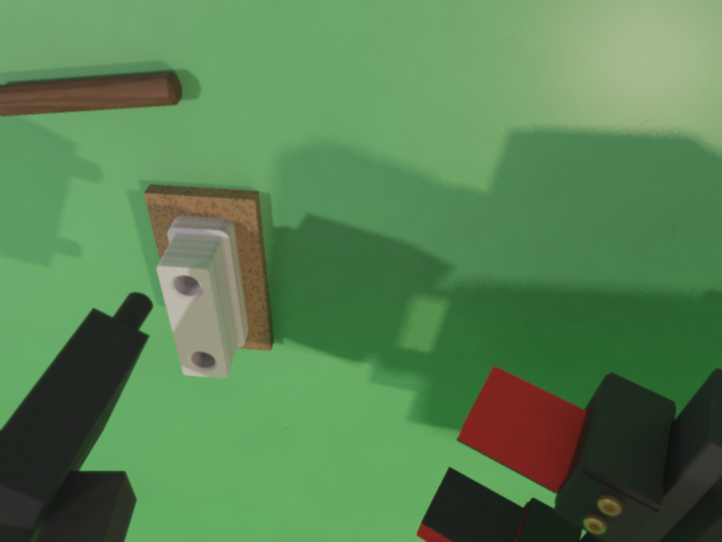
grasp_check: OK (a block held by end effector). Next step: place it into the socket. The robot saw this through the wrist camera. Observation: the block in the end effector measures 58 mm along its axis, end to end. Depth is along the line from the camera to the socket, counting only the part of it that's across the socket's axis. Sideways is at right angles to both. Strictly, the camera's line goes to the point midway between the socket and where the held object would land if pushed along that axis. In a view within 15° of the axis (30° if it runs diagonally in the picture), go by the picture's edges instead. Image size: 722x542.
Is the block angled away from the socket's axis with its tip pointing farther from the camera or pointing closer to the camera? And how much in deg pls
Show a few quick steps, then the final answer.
If it were straight, the block would be seen about 52° from end-on
It's seen about 55° from end-on
Its tail end leans 55 - 52 = 3° farther from the camera, so its tip points closer to the camera
Answer: closer, 3°
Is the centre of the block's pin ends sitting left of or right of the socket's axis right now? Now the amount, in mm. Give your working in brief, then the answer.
Tip at (126, 333), socket at (194, 326)
Gap along the axis ≈ 14.4 mm
Pushed straight in, it lands at (145, 298)
Its miss has a component of 56.9 px left
Scale that way ≈ 3.47 px/mm
Offset = 56.9 / 3.47 = 16.4 mm
Answer: left, 16.4 mm
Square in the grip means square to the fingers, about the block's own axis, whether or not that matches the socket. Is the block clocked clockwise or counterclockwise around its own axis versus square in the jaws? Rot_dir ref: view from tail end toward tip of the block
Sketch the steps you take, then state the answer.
Across its tip, its midline runs from (115, 328) to (137, 339)
Square in the fingers, that would run from (115, 332) to (138, 335)
So it's rolled about 28° clockwise
Answer: clockwise
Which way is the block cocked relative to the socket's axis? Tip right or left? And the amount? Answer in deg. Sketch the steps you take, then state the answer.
Tip at (126, 333)
50 mm back along its center line: (15, 500)
If it were straight, that would be at (37, 503)
The difference has a component of 21.8 px left
At about 5.01 px/mm, that's 21.8 / 5.01 = 4.4 mm
Its tail end leans asin(4.4 / 50) = 5° that way, so its tip points right
Answer: right, 5°
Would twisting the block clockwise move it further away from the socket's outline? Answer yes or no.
Yes
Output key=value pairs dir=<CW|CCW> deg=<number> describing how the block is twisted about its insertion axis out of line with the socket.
dir=CW deg=28
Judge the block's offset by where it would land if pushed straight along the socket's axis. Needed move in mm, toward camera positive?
-3.1 mm
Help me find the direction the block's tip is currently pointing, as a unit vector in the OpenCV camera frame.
[0.18, -0.63, 0.75]
